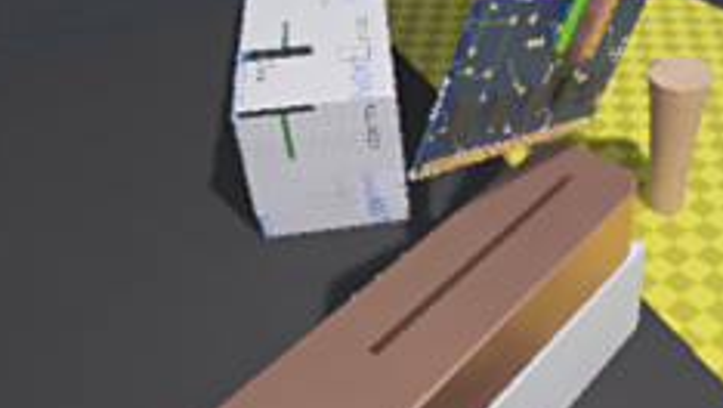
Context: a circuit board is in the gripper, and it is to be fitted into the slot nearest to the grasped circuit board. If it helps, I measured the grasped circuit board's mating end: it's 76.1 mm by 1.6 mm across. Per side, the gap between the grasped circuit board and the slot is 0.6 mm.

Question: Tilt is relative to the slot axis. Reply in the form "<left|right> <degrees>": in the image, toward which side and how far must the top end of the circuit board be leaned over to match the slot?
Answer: left 22
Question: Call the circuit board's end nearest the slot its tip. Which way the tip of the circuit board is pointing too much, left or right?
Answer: It points too much to the left.
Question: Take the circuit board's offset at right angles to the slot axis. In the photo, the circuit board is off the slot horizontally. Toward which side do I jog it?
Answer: The left side
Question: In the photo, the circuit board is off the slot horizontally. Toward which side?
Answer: The right side
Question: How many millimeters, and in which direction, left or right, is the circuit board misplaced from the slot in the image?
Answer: 8.1 mm, right
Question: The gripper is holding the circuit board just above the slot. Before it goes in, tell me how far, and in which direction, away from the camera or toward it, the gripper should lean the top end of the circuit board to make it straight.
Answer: 11 degrees, toward the camera
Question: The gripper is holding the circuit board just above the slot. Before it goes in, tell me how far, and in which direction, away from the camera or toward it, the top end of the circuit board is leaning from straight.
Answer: 11 degrees, away from the camera
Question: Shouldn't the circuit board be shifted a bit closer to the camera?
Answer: Yes
